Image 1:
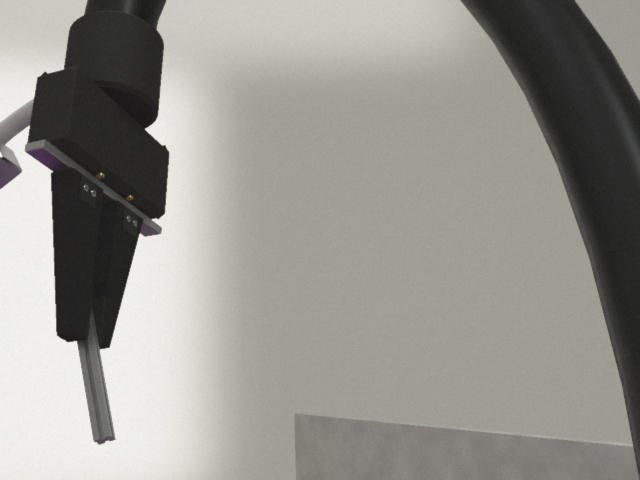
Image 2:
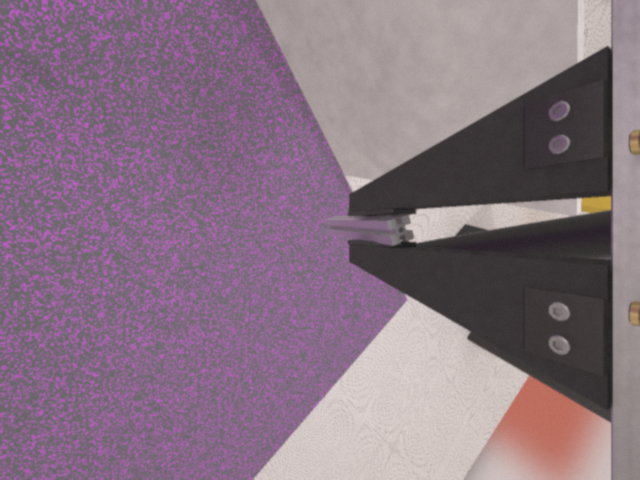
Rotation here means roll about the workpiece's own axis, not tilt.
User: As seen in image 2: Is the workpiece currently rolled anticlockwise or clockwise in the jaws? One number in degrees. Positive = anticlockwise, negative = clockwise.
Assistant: 15
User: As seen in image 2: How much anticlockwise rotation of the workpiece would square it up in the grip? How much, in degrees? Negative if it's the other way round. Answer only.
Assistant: -15
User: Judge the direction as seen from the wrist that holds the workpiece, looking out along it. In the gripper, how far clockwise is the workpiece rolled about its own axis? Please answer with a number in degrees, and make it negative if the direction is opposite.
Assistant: -15
